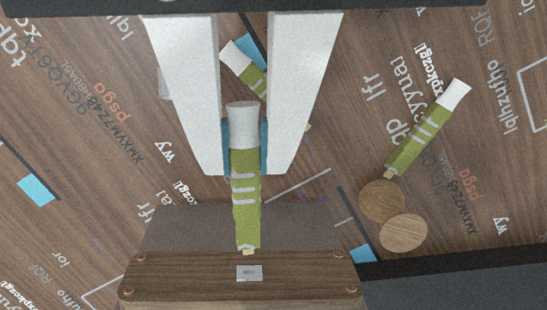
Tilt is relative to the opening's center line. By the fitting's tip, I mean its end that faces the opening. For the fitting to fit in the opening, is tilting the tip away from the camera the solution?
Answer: No
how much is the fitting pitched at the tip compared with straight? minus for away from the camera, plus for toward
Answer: -3°
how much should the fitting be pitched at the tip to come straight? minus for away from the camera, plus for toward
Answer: +3°
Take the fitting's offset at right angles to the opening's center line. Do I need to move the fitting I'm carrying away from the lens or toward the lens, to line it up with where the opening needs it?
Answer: I need to move it away from the lens.
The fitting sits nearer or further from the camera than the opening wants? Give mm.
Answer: Nearer, 4.0 mm.
